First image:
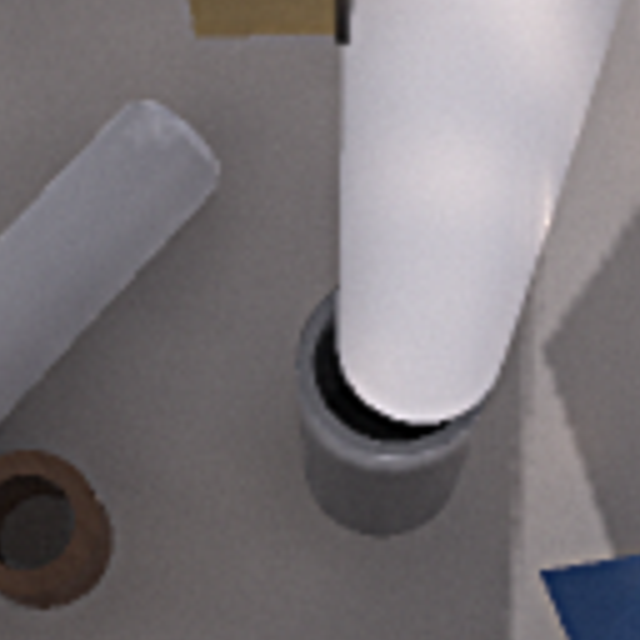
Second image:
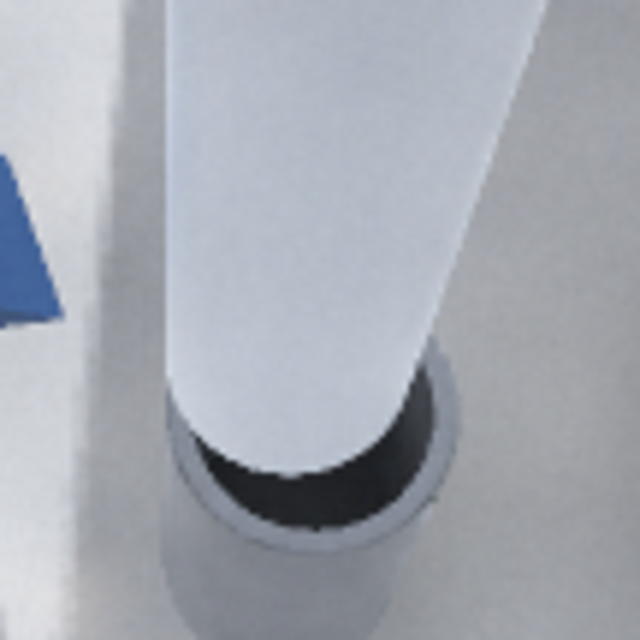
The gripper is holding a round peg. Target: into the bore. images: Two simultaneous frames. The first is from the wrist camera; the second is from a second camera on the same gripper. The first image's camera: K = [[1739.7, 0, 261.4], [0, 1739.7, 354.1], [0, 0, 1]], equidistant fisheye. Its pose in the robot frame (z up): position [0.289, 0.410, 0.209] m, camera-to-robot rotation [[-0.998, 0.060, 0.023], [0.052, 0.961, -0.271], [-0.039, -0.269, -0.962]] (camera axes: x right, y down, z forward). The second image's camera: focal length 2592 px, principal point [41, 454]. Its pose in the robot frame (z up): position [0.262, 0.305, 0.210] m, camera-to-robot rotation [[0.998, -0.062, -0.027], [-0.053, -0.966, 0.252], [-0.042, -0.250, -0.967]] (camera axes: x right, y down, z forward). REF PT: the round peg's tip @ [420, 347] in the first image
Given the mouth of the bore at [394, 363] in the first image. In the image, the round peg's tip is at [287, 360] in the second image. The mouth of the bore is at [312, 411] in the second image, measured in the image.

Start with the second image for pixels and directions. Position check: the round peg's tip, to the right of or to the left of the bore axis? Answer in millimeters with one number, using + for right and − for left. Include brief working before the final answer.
Lower end at [287, 360], bore at [312, 411]
Gap along the axis ≈ 10.4 mm
Pushed straight in, it lands at [280, 398]
Its miss has a component of 33.8 px left
Scale that way ≈ 12.92 px/mm
Offset = 33.8 / 12.92 = 2.6 mm
Answer: -2.6
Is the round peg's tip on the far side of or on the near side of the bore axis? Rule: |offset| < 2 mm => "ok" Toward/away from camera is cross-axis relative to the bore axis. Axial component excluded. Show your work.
The second image: lower end at [287, 360], bore at [312, 411]
The first image: lower end at [420, 347], bore at [394, 363]
Let g be the gap along the axis, d the offset away from the second image's camera, and s the offset to the right in the second image
s ≈ -2.6 mm
In the second image it looks 3.3 mm out along the axis: 0.27 g + 0.96 d + 0.02 s = 3.3
In the first image it looks 2.1 mm out along the axis: 0.27 g - 0.96 d + 0.06 s = 2.1
Solving: g = 10.4 mm, d = 0.6 mm
Answer: ok
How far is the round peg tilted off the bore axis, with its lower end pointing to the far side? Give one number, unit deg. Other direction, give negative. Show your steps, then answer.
Lower end at [287, 360]
50 mm back along its center line: [330, 115]
If it were straight, that would be at [332, 99]
The difference has a component of 16.1 px to the near side
At about 17.09 px/mm, that's 16.1 / 17.09 = 0.9 mm
Its tail end leans asin(0.9 / 50) = 1° that way, so its lower end points to the far side
Answer: 1
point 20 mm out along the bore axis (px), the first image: [401, 312]
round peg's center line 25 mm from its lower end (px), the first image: [433, 271]
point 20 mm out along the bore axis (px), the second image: [329, 335]
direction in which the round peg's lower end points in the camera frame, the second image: [0.04, 0.23, 0.97]
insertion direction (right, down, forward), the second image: [0.04, 0.25, 0.97]
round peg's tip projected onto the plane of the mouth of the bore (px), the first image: [415, 371]
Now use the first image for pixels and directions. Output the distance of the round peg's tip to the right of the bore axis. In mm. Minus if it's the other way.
2.6
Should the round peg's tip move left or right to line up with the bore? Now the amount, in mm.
2.6 mm left
